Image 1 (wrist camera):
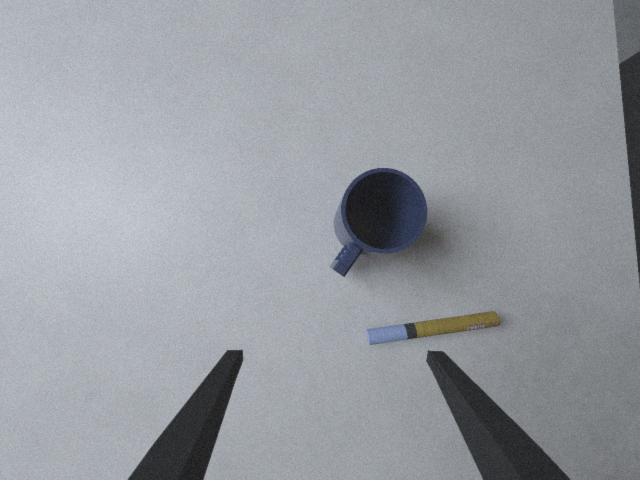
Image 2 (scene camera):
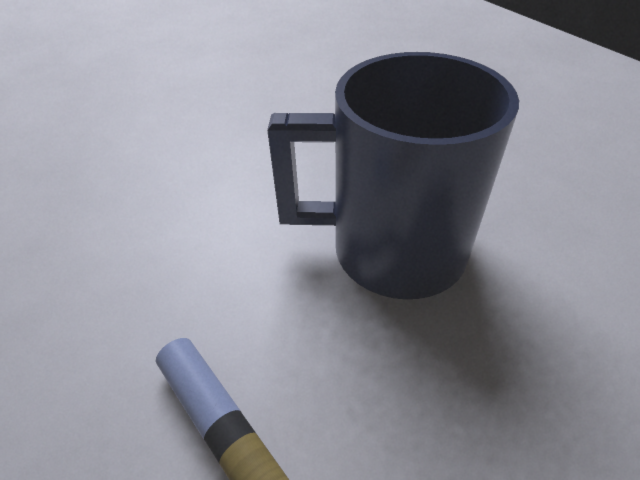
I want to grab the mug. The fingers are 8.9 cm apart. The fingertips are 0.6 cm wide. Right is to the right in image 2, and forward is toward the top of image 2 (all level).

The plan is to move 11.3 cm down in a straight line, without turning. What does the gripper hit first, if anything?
Nothing
